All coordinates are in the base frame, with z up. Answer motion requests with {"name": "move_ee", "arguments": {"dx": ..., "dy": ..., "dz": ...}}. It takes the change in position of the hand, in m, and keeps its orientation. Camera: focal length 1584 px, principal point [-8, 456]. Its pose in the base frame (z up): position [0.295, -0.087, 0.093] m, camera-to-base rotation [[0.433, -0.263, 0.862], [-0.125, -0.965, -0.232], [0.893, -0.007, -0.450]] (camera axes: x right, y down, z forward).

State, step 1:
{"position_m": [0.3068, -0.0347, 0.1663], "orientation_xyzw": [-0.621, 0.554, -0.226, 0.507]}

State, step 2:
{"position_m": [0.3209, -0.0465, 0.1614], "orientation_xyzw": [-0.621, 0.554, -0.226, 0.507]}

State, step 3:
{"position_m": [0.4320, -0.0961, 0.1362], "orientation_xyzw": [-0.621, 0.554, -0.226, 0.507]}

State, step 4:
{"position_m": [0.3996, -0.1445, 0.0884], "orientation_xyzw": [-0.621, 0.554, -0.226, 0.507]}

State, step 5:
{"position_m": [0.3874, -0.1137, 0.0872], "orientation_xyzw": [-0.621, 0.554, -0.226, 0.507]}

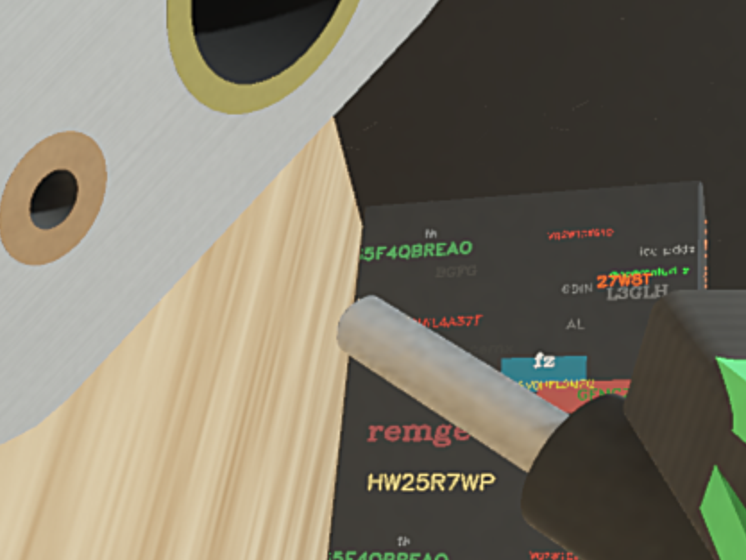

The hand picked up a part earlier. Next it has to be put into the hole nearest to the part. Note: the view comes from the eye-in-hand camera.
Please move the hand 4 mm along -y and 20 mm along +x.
{"name": "move_ee", "arguments": {"dx": 0.0200, "dy": -0.0040, "dz": 0.0000}}

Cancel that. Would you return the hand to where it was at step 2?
{"name": "move_ee", "arguments": {"dx": -0.0665, "dy": 0.0672, "dz": 0.0742}}
